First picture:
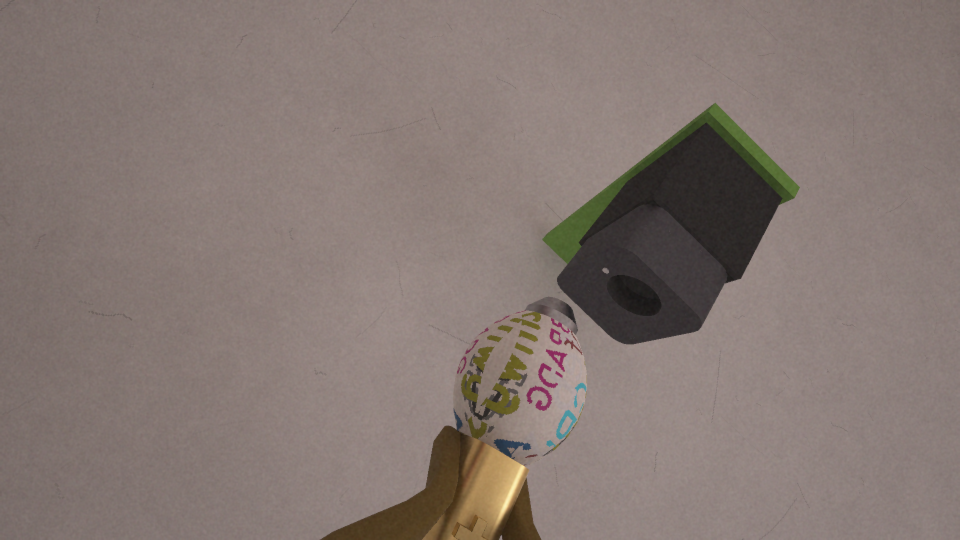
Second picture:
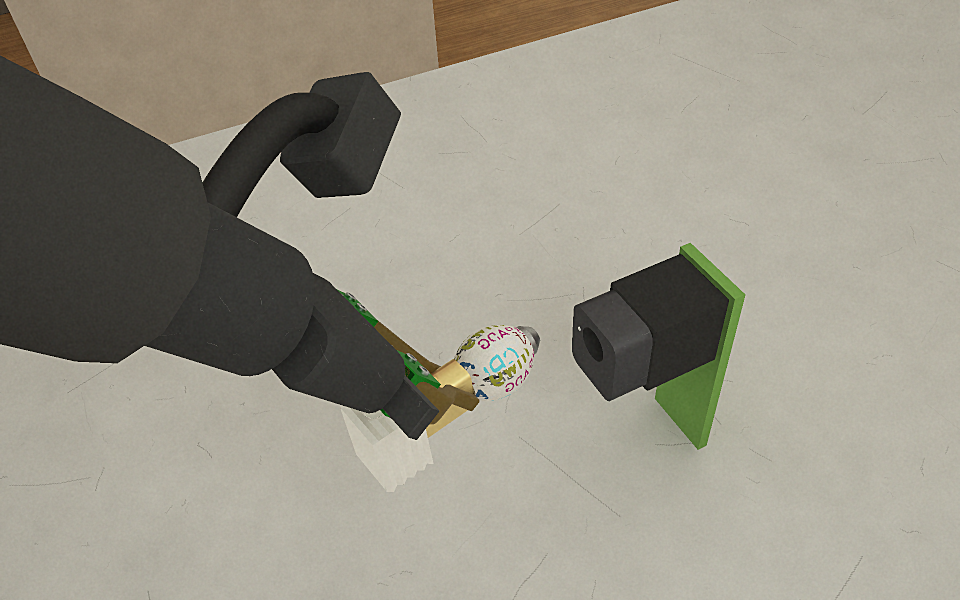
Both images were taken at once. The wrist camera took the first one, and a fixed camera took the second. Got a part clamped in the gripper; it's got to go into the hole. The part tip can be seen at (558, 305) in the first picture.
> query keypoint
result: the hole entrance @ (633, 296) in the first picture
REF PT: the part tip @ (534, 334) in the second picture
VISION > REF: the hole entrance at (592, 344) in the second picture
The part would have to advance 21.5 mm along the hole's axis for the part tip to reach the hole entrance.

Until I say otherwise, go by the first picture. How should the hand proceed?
Tilt the part's tail end 10° left and 6° closer to the camera, pivoting on its tip. Move the part 15.7 mm right and 7.3 mm farther from the camera. Then slide it straight in.
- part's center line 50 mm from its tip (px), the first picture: (473, 482)
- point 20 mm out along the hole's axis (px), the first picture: (601, 344)
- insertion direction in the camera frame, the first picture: [0.61, -0.67, 0.43]
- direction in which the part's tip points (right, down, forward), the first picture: [0.47, -0.80, 0.38]
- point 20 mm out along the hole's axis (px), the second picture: (555, 360)
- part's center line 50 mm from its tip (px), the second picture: (449, 392)
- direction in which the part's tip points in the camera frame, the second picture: [0.78, -0.50, 0.38]
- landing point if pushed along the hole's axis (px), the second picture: (573, 318)
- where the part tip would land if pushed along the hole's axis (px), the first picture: (596, 255)
